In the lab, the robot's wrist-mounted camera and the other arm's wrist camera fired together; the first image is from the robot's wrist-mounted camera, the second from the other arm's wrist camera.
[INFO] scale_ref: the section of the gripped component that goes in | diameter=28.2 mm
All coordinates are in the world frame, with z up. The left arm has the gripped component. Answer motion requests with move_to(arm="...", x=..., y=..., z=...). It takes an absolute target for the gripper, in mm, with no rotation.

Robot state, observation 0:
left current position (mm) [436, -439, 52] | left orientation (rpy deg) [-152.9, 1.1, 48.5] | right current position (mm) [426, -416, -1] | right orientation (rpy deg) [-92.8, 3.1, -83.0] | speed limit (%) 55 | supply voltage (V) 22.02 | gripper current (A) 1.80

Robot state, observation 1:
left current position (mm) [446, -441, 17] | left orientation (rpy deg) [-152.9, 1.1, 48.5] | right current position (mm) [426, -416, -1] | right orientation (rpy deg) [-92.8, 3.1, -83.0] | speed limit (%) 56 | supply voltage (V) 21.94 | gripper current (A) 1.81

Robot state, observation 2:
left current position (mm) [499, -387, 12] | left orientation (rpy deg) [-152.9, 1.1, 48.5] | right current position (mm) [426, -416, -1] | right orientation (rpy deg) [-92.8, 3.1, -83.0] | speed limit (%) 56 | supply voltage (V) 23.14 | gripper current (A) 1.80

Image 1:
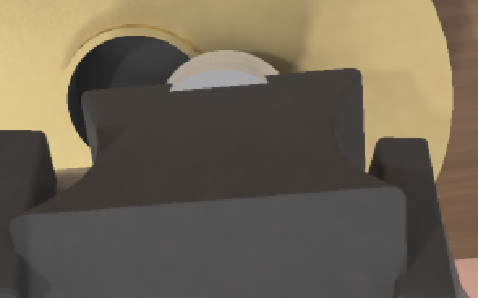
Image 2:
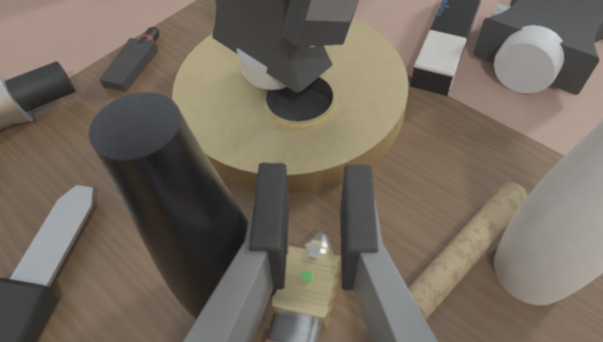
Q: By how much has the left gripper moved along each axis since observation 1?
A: [53, 54, -5]
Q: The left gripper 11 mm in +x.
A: move_to(arm="left", x=510, y=-387, z=12)
